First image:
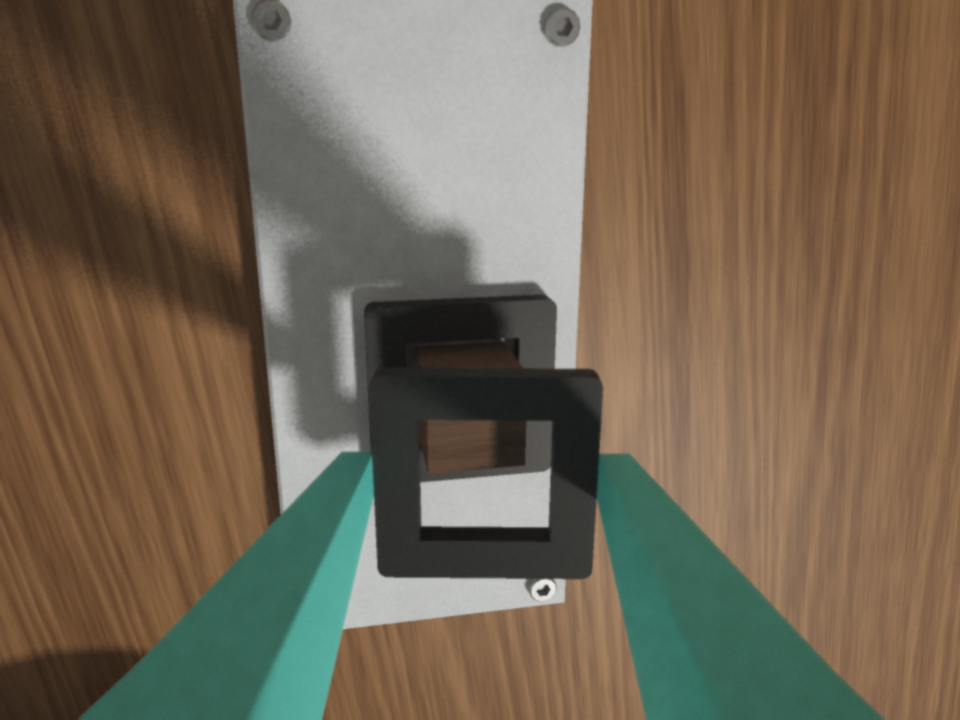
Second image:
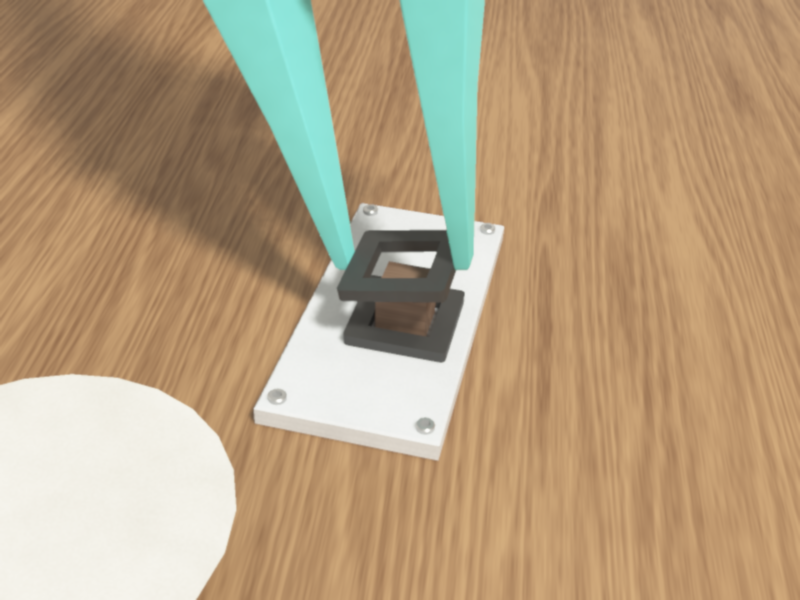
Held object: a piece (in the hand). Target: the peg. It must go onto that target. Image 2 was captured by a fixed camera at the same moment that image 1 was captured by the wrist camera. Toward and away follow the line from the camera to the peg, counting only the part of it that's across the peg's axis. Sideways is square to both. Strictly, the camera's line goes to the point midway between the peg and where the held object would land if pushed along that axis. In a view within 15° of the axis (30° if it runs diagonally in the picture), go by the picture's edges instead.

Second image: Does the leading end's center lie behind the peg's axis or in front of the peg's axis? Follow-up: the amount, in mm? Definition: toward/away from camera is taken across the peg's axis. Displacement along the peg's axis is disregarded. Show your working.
The second image: leading end at [404, 270], peg at [407, 279]
The first image: leading end at [485, 469], peg at [477, 424]
Let g be the gap along the axis, d the offset away from the second image's camera, and s the offset to the right in the second image
s ≈ -1.1 mm
In the second image it looks 2.9 mm out along the axis: 0.8 g + 0.6 d = 2.9
In the first image it looks 6.9 mm out along the axis: 0.44 g - 0.88 d + 0.17 s = 6.9
Solving: g = 7.0 mm, d = -4.5 mm
Answer: 4.5 mm in front
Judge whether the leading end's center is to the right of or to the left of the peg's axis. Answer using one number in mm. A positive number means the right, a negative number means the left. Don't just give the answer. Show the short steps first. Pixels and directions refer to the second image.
Leading end at [404, 270], peg at [407, 279]
Gap along the axis ≈ 7.0 mm
Pushed straight on, it lands at [403, 288]
Its miss has a component of 3.3 px to the left
Scale that way ≈ 3.13 px/mm
Offset = 3.3 / 3.13 = 1.1 mm
Answer: -1.1
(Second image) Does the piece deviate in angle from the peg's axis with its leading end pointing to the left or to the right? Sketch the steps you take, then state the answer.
Leading end at [404, 270]
10 mm back along its center line: [399, 243]
If it were straight, that would be at [405, 244]
The difference has a component of 6.3 px to the left
At about 3.25 px/mm, that's 6.3 / 3.25 = 1.9 mm
Its tail end leans asin(1.9 / 10) = 11° that way, so its leading end points to the right
Answer: Right
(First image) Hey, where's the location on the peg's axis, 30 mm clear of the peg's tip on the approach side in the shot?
[521, 519]
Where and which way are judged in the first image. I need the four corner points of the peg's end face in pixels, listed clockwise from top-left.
[426, 380], [527, 373], [525, 465], [428, 473]
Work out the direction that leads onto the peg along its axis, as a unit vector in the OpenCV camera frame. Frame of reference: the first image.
[-0.19, -0.31, 0.93]
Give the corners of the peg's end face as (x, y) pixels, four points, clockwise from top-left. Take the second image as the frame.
[388, 261], [437, 269], [426, 299], [375, 290]
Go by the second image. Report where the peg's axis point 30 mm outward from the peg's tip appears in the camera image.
[410, 200]
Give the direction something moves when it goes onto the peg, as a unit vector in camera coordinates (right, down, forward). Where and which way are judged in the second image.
[-0.03, 0.78, 0.62]
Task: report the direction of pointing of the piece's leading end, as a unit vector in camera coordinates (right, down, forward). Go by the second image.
[0.16, 0.80, 0.57]
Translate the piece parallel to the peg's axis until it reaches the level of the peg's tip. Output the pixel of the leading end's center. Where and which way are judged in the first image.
[477, 450]
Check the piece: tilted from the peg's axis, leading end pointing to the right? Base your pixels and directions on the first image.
Yes
